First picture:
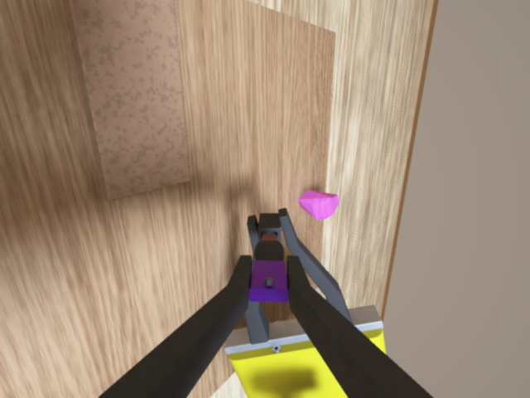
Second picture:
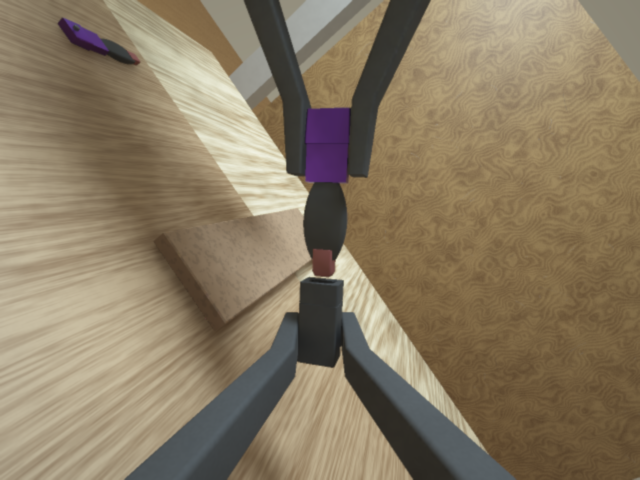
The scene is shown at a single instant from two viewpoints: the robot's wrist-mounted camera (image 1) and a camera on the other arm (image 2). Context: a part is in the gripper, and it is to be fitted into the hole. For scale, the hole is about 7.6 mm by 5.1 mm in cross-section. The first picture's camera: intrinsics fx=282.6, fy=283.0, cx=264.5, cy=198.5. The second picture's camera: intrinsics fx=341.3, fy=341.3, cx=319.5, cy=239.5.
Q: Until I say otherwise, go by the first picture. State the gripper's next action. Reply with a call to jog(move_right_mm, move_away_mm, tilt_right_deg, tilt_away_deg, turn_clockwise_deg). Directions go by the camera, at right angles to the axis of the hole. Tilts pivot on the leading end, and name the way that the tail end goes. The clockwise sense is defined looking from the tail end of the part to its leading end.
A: jog(0.0, 0.0, 0, 0, 0)
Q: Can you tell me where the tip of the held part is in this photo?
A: (269, 237)
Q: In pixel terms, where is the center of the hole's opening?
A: (269, 236)
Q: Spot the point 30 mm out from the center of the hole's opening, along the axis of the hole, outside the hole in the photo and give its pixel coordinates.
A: (269, 266)
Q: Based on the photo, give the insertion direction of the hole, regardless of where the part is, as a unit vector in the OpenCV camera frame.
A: [0.02, -0.26, 0.97]
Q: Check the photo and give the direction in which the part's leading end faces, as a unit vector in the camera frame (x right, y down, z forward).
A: [0.02, -0.26, 0.97]
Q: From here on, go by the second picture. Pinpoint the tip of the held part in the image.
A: (322, 275)
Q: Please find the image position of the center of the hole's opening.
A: (322, 280)
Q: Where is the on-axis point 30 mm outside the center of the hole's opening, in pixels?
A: (327, 178)
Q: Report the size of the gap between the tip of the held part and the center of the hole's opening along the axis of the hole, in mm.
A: 2 mm
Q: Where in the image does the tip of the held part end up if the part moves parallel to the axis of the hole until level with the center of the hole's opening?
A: (322, 280)
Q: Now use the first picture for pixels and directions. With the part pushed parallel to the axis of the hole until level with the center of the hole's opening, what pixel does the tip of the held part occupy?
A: (269, 236)
